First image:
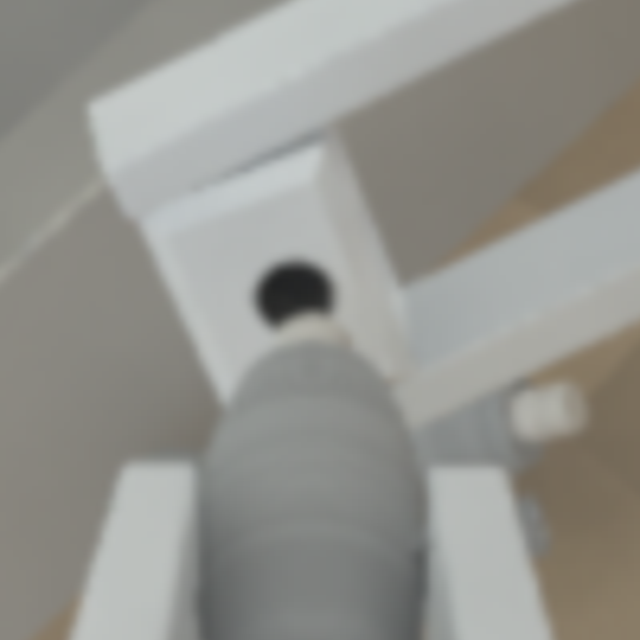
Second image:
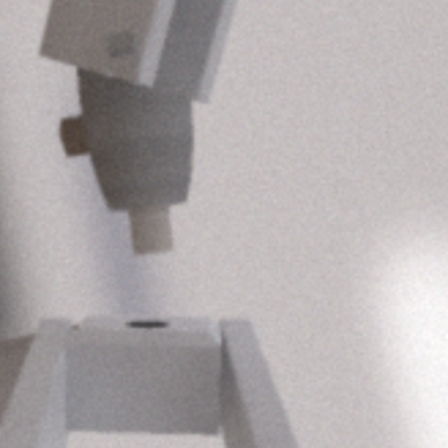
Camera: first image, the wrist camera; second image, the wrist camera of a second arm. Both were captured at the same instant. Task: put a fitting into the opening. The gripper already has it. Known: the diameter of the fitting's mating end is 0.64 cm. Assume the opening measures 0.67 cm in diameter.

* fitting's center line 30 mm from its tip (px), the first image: (310,597)
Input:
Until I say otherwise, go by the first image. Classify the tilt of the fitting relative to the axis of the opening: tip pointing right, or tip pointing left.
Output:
right
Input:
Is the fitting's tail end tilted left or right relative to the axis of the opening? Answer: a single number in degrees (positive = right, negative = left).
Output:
-4
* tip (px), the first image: (313,344)
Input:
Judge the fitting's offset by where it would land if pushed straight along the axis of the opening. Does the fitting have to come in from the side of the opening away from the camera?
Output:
No
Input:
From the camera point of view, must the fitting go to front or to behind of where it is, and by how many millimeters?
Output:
To behind, 1 mm
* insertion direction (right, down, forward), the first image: [-0.05, -0.54, 0.84]
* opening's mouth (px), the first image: (295,297)
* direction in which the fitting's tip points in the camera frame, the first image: [0.01, -0.67, 0.74]
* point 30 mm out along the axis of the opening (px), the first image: (314,474)
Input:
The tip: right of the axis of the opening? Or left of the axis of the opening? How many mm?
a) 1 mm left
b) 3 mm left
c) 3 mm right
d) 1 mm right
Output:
d
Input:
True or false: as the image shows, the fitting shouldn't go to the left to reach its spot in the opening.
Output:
False
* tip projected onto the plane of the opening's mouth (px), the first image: (305,282)
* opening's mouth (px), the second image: (147,324)
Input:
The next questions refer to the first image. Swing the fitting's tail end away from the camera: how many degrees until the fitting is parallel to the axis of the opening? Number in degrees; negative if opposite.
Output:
-9
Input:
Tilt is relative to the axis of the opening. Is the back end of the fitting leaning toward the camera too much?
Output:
No
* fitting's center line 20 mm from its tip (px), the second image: (138,125)
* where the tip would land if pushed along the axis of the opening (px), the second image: (153,326)
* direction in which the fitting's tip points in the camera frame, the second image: [0.12, 0.99, 0.06]
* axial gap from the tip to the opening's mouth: 12 mm
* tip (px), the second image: (154,253)
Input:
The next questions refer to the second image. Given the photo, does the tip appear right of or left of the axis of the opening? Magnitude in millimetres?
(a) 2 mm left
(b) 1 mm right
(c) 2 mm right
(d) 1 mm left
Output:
b
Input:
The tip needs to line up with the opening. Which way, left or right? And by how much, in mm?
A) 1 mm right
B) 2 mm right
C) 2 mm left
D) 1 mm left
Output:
D
